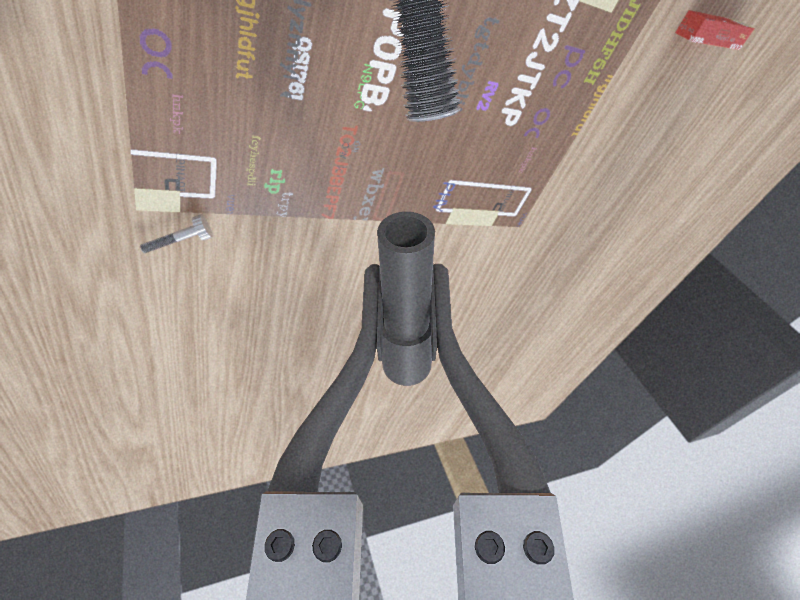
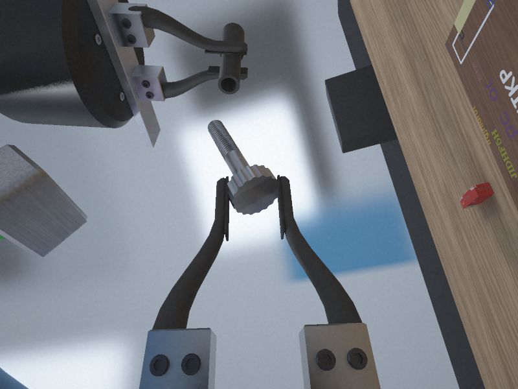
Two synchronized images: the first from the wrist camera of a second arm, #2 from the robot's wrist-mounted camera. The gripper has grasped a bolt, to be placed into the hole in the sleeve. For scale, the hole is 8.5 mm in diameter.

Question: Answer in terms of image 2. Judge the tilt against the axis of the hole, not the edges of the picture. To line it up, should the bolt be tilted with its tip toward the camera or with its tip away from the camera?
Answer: Tilt it 14° with its tip toward the camera.

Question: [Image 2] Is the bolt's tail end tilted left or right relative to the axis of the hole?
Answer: Right

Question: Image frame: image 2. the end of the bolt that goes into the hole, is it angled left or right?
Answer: left

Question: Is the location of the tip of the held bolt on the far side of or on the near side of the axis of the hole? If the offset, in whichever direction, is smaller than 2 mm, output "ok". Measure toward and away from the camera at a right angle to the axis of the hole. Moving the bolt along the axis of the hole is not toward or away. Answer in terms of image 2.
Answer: Far side

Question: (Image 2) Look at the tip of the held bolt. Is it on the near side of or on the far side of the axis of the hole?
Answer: Far side

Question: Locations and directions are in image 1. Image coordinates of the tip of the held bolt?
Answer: (433, 115)

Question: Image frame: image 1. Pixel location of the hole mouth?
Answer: (406, 231)

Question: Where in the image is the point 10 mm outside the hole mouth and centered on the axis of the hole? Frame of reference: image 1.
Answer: (405, 192)

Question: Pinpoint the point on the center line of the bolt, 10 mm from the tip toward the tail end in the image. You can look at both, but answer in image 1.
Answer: (423, 34)

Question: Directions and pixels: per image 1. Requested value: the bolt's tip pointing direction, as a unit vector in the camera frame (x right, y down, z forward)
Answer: [0.18, 0.85, 0.49]

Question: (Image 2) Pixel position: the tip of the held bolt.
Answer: (215, 126)

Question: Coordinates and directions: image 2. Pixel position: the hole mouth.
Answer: (228, 84)

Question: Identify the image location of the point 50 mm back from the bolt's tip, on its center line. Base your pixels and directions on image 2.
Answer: (254, 193)

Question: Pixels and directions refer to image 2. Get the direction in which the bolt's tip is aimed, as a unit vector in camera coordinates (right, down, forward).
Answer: [-0.39, -0.64, 0.66]

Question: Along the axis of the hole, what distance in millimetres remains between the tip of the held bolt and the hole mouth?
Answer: 28.5 mm

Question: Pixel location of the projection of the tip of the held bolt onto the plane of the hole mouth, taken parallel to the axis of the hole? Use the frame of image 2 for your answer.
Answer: (219, 91)

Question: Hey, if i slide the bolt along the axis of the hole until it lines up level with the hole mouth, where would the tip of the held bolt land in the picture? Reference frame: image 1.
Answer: (426, 251)

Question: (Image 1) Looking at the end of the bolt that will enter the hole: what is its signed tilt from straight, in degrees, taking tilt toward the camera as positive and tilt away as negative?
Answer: 23°

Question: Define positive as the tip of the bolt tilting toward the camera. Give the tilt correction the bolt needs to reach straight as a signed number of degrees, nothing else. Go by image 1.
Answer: -23
